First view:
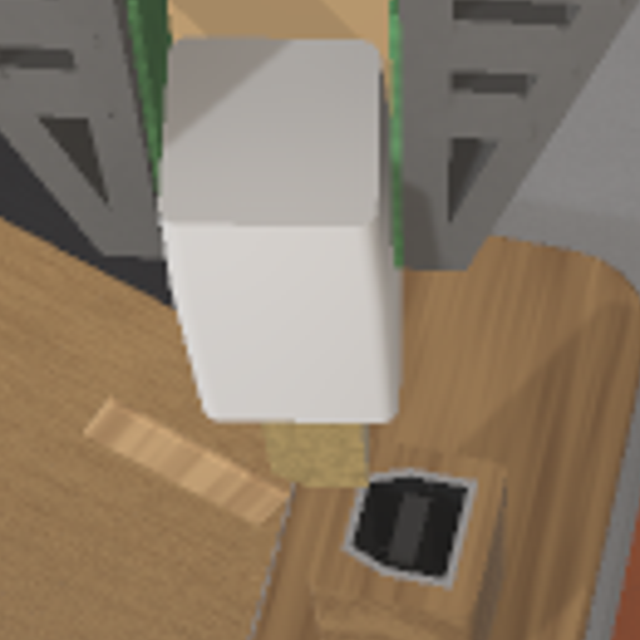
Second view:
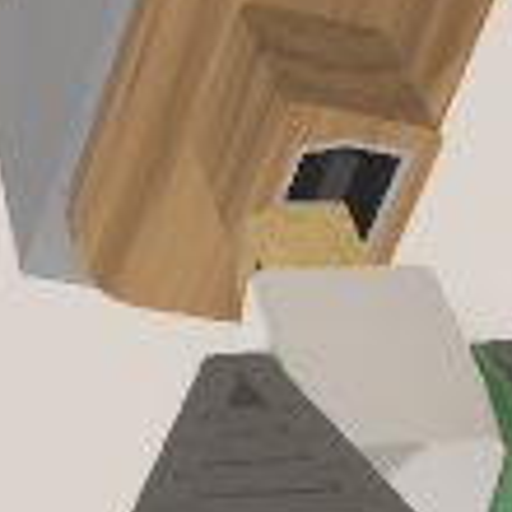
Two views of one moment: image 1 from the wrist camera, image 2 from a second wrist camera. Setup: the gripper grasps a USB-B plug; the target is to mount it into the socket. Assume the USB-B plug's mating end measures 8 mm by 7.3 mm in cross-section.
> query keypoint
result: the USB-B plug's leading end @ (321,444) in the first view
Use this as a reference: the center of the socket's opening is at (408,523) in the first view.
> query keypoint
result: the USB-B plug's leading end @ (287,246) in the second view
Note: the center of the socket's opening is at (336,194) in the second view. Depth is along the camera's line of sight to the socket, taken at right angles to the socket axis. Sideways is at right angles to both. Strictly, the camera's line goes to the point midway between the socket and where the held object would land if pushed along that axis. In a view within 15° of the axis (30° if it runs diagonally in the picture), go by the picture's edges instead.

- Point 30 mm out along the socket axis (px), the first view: (387,257)
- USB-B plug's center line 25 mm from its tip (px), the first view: (281,195)
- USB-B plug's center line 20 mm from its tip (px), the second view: (354,422)
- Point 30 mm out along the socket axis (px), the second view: (444,447)
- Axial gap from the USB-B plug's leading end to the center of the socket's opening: 9 mm
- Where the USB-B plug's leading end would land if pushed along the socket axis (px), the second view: (262,181)
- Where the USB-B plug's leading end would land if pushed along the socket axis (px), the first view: (332,508)
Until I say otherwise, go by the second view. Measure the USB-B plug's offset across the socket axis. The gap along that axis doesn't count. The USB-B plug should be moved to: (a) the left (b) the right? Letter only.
b
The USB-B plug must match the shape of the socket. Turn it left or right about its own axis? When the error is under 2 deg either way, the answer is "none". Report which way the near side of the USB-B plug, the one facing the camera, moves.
Right
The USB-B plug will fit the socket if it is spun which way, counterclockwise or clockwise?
clockwise
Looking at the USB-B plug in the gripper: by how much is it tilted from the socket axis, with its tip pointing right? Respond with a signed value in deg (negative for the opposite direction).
0
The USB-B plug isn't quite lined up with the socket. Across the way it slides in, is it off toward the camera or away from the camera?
toward
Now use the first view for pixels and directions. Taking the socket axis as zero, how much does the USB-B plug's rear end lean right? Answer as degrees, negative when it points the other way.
0
